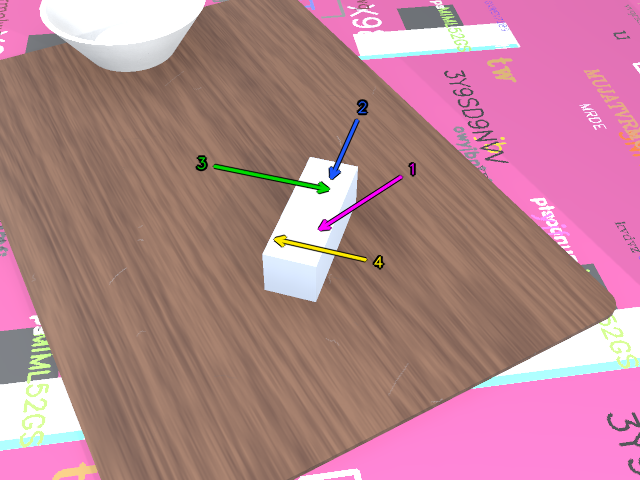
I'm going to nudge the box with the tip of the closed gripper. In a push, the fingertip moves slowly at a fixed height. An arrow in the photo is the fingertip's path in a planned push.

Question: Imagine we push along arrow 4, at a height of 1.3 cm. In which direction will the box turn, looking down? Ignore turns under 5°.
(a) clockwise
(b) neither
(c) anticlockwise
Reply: a
